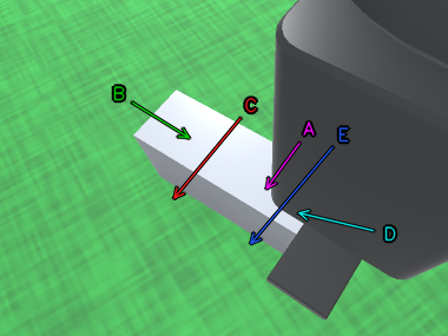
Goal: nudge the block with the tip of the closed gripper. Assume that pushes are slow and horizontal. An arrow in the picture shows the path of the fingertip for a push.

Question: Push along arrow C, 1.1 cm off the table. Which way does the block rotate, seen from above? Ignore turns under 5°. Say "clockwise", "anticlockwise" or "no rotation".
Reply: anticlockwise
